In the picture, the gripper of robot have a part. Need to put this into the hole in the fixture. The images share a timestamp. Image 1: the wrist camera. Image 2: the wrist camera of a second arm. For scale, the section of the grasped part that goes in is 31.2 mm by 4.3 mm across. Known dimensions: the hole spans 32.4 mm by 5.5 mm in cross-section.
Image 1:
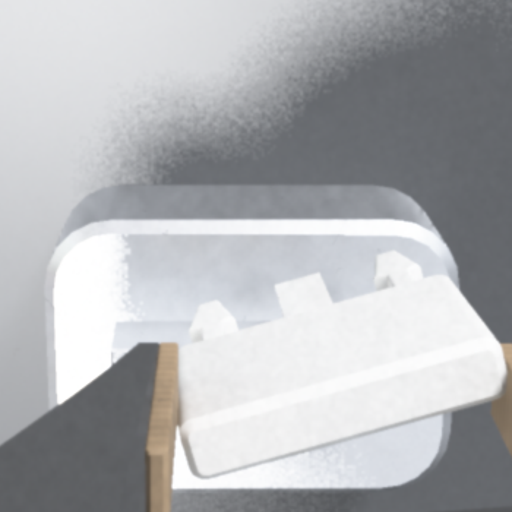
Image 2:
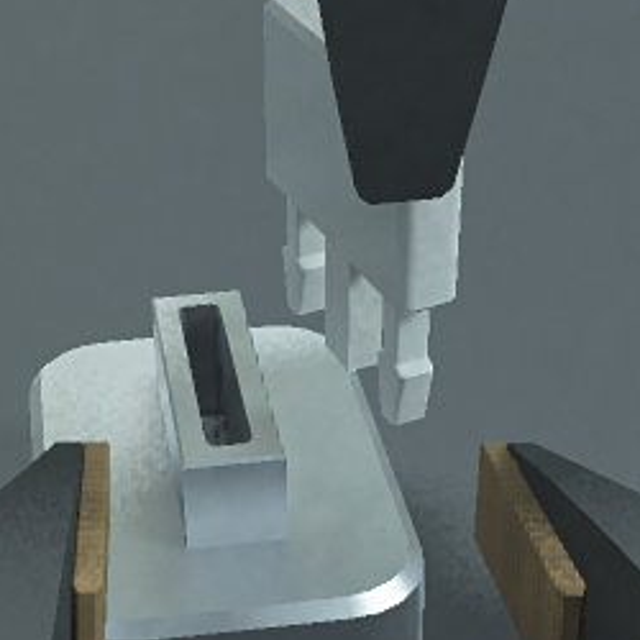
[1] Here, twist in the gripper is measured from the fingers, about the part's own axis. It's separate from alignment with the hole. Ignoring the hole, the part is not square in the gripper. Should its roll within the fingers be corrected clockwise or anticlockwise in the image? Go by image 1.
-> Clockwise

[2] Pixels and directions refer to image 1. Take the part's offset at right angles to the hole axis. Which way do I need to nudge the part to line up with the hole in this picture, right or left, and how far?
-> Left, 9.3 mm

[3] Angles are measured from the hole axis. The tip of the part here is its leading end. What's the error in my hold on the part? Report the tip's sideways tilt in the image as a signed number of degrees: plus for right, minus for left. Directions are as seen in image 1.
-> -3°

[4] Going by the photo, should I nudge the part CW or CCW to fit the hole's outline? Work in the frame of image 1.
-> Nudge it 16° CW.

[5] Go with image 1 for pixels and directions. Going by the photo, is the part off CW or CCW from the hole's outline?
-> It's off 16° CCW.

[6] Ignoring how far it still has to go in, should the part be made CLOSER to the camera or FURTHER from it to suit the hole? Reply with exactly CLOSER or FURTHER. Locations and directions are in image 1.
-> FURTHER
